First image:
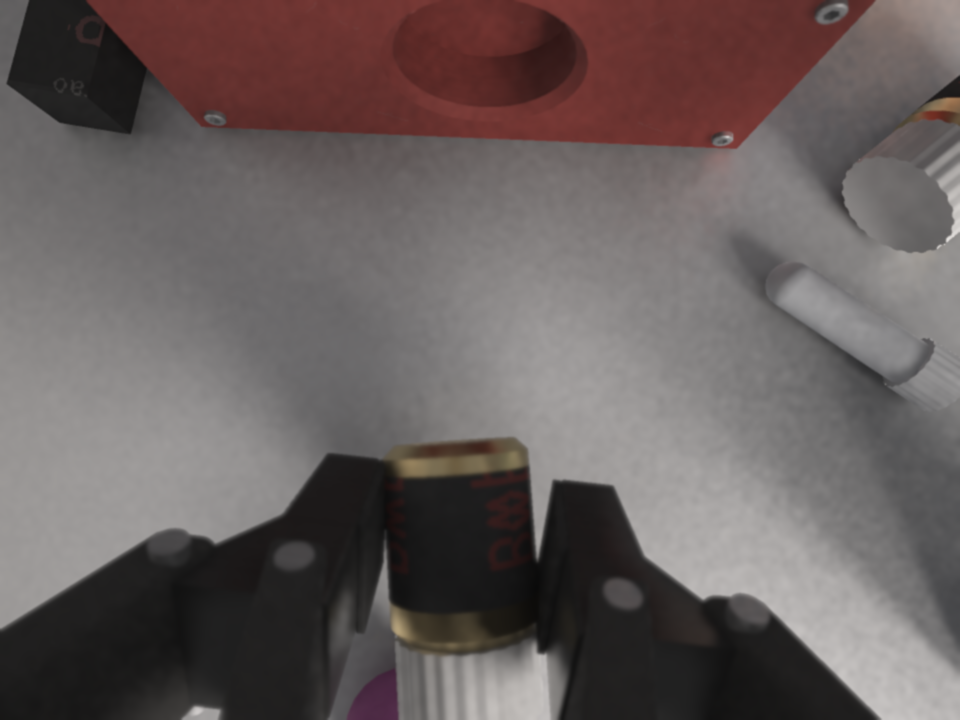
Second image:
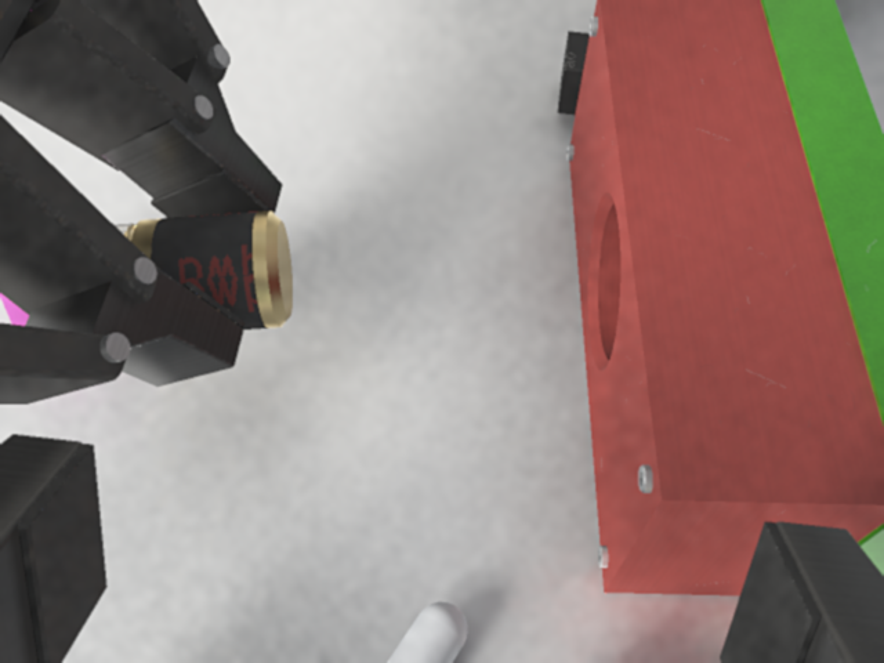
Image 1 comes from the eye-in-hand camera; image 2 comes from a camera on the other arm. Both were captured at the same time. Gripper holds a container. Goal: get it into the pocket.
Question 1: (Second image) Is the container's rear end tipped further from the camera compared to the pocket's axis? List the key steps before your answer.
If it were straight, the container would be seen about 101° from end-on
It's seen about 98° from end-on
Its rear end leans 101 - 98 = 3° nearer to the camera, so its leading end points further from the camera
Answer: no
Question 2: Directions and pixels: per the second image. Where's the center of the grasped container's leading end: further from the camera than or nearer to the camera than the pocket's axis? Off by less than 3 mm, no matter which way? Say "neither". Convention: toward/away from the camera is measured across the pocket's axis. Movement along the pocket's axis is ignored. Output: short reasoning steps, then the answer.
The second image: leading end at [285, 269], pocket at [602, 282]
The first image: leading end at [454, 441], pocket at [484, 69]
Let g be the gap along the axis, d the offset away from the second image's camera, and s the offset downward in the second image
s ≈ -1.5 mm
In the second image it looks 65.3 mm out along the axis: 0.98 g + 0.18 d = 65.3
In the first image it looks -2.4 mm across the axis (right is positive): -0.58 d + 0.81 s = -2.4
Solving: g = 66.3 mm, d = 2.0 mm
Answer: neither
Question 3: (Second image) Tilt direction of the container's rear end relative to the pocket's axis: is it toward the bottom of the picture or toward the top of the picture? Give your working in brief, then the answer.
Leading end at [285, 269]
20 mm back along its center line: [189, 275]
If it were straight, that would be at [190, 267]
The difference has a component of 8.5 px toward the bottom of the picture
At about 4.79 px/mm, that's 8.5 / 4.79 = 1.8 mm
Its rear end leans asin(1.8 / 20) = 5° that way, so its leading end points toward the top of the picture
Answer: down
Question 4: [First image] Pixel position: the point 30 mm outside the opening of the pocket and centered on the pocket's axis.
[477, 232]
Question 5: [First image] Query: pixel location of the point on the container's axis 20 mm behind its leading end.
[462, 564]
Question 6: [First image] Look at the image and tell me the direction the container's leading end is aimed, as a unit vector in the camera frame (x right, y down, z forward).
[-0.07, -0.99, 0.11]
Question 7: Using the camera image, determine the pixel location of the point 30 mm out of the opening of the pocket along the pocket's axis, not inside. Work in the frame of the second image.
[457, 279]
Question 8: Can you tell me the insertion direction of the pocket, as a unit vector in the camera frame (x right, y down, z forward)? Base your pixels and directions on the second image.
[1.00, 0.02, -0.01]
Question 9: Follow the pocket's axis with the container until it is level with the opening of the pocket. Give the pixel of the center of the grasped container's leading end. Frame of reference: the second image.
[601, 275]
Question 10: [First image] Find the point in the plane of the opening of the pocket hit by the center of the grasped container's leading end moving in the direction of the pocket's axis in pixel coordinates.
[470, 71]
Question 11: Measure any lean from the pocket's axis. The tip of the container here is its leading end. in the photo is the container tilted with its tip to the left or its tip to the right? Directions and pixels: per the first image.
left
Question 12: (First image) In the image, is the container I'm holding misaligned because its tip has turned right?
No
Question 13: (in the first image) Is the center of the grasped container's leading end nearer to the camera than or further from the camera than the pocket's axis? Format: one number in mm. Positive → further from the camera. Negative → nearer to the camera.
+0.8
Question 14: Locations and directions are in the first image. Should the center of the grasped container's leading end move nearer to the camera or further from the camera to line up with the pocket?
nearer
